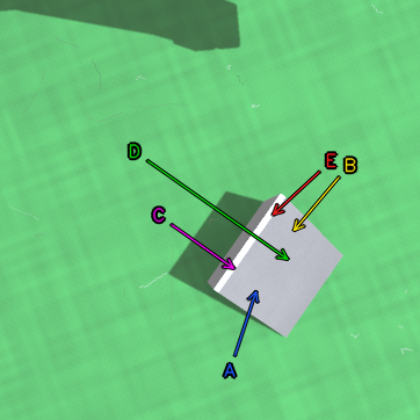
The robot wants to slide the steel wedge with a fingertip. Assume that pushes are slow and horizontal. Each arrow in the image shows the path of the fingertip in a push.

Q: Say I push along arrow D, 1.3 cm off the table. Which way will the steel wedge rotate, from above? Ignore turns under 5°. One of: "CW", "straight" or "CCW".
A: CW
